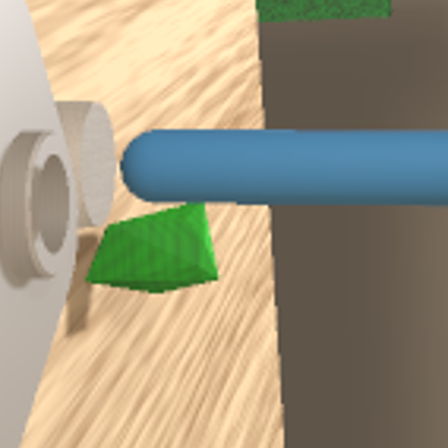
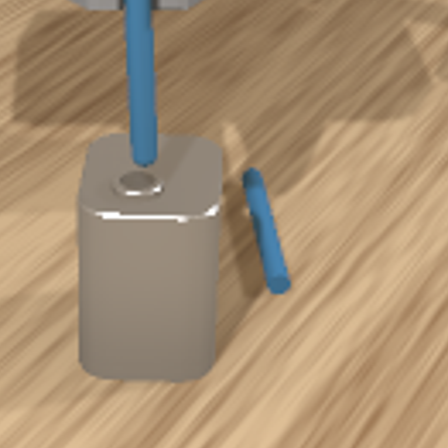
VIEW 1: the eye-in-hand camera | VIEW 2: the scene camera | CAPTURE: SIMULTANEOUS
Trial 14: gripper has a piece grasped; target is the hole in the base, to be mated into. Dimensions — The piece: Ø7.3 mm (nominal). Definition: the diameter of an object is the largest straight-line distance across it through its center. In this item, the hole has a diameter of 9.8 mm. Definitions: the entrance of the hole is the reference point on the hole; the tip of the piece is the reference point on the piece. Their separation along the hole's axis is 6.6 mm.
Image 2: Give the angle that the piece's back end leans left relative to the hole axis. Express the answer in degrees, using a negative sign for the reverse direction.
2.8
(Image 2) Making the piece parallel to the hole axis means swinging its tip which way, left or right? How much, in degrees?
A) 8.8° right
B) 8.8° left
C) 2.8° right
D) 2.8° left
D
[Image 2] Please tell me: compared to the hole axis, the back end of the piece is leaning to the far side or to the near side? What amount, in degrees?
0.8° to the far side
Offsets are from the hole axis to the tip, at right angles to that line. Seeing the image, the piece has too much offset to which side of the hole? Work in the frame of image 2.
The right
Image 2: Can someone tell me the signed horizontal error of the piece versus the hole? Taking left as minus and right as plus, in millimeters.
+2 mm
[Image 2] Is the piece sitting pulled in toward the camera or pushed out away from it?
Pulled in toward the camera, 3 mm.
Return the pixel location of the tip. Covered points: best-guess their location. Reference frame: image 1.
[122, 166]
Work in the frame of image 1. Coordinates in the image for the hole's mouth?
[54, 203]
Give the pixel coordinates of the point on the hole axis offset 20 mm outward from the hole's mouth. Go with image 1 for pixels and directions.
[256, 196]
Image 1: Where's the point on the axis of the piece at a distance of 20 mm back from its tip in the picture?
[324, 167]
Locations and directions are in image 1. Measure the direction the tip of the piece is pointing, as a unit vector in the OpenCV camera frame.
[-1.00, -0.01, 0.02]
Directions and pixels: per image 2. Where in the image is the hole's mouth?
[137, 180]
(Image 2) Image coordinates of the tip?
[145, 165]
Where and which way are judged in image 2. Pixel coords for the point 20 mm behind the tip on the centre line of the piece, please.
[142, 99]
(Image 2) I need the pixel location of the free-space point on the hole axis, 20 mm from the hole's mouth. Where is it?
[138, 116]
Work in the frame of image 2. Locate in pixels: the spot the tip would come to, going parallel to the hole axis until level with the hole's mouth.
[144, 185]
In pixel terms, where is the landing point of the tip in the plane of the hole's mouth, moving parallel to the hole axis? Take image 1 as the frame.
[55, 168]
